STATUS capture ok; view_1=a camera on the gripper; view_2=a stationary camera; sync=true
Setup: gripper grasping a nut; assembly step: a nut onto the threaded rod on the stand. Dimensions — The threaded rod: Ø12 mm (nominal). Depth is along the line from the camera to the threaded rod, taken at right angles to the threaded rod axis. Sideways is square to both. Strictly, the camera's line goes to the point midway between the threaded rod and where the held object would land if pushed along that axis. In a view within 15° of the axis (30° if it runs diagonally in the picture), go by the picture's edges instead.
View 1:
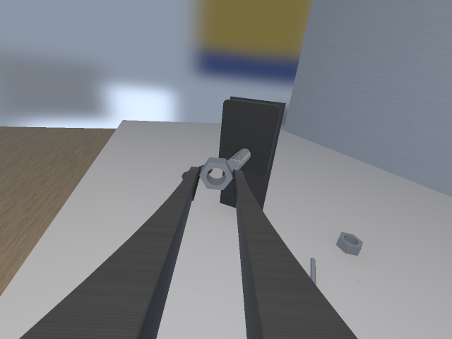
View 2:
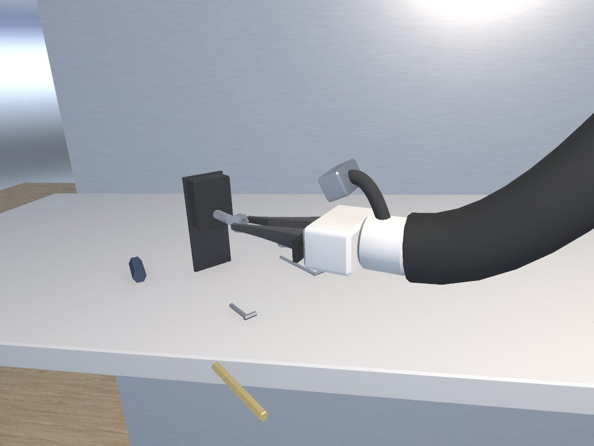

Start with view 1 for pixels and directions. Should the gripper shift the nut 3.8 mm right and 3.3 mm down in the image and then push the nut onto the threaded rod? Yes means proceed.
No. Swing the nut's rear end 23.2° left and 2.3° up in the image, pivoting on its leading end. Then make that move, and push it straight on.
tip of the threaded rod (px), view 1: x=232, y=165
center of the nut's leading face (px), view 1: x=216, y=170
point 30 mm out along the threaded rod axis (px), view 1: x=216, y=180
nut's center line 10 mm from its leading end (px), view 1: x=216, y=176
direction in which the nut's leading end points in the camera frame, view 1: [-0.01, -0.41, 0.91]
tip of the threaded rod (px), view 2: x=230, y=220
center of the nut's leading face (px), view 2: x=236, y=222
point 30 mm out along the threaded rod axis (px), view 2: x=243, y=226
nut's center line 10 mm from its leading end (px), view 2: x=243, y=223
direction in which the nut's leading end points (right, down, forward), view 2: [-0.88, -0.12, 0.46]
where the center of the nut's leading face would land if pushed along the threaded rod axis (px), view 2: x=227, y=218
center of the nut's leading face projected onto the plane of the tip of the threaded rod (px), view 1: x=227, y=161

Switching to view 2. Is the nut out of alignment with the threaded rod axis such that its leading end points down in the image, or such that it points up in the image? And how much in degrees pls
down, 12.9°

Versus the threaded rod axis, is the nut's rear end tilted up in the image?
yes

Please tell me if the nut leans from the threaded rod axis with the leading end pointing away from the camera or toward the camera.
toward
